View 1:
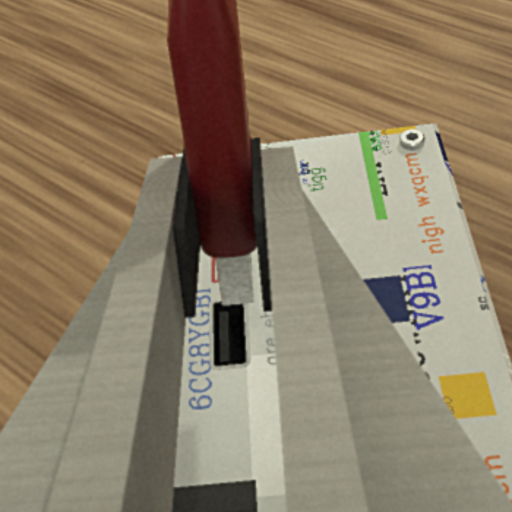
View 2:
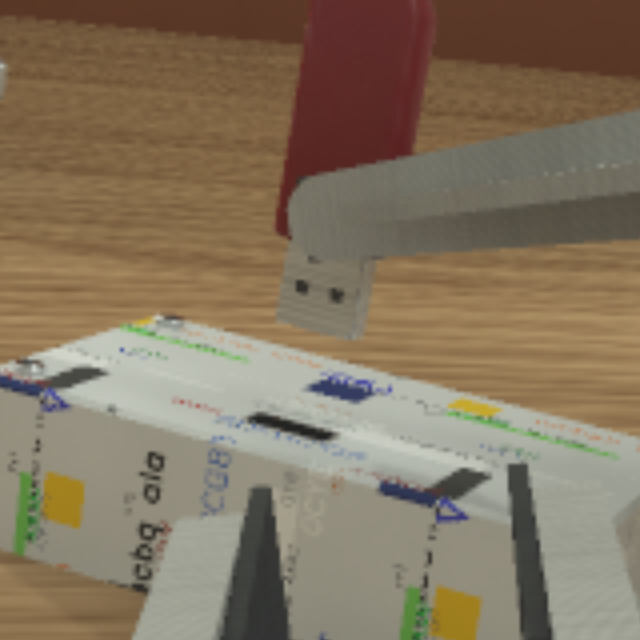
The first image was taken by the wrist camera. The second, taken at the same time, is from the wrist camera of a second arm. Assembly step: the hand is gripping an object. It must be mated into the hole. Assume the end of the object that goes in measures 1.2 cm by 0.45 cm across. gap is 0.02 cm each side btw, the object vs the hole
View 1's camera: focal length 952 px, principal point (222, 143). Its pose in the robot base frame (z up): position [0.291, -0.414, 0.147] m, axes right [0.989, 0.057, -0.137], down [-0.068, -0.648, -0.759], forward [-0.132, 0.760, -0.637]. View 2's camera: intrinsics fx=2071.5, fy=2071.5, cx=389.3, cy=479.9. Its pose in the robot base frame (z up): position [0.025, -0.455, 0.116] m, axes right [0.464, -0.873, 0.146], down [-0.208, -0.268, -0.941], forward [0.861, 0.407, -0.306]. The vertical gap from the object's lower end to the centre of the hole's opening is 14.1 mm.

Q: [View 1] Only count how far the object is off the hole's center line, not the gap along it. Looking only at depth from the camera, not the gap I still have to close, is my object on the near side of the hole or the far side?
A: It's on the near side.

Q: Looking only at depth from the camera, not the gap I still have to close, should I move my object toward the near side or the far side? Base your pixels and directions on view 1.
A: Toward the far side.

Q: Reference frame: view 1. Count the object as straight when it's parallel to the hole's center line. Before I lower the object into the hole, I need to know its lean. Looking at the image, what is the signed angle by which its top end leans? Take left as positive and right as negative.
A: -2°

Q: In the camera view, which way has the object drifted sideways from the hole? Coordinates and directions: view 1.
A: To the right

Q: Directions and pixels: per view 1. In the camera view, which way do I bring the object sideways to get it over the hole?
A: To the left

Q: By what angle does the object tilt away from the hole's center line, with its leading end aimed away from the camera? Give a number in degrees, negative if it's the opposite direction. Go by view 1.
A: +1
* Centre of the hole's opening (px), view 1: (229, 332)
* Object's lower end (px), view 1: (236, 272)
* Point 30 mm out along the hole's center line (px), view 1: (199, 189)
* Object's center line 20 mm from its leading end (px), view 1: (223, 169)
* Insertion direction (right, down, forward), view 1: [0.14, 0.76, 0.64]
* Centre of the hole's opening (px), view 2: (291, 427)
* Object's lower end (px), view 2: (319, 329)
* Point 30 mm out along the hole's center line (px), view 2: (320, 219)
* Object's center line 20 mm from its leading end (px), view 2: (343, 188)
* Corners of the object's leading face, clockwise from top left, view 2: (274, 320), (288, 317), (364, 337), (351, 341)
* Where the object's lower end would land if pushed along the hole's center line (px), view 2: (305, 424)
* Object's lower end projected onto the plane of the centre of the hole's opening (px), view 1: (248, 334)

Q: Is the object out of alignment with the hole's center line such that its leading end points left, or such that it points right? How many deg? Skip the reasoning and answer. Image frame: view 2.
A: 2° left

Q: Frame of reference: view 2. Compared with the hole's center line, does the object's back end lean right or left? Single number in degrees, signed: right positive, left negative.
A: +2
